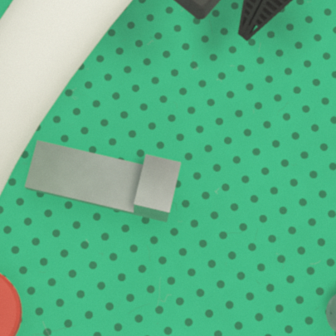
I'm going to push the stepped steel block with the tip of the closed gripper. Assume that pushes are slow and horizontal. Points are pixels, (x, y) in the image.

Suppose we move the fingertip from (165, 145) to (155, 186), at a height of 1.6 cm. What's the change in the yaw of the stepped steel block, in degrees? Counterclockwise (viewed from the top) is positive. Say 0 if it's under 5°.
-15
